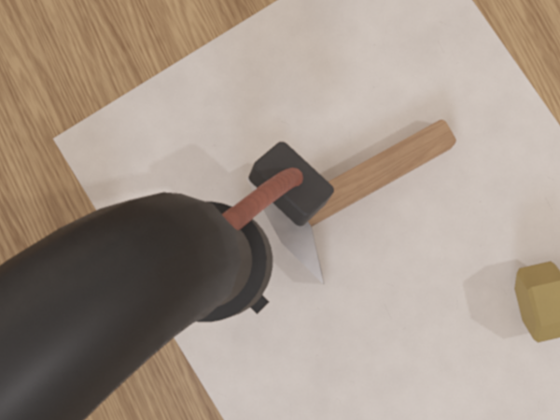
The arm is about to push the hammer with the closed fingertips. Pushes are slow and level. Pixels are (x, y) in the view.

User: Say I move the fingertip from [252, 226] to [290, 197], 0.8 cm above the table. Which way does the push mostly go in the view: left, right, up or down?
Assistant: right

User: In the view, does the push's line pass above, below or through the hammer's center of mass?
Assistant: Above it

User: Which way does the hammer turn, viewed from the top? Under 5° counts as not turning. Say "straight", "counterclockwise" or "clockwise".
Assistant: clockwise
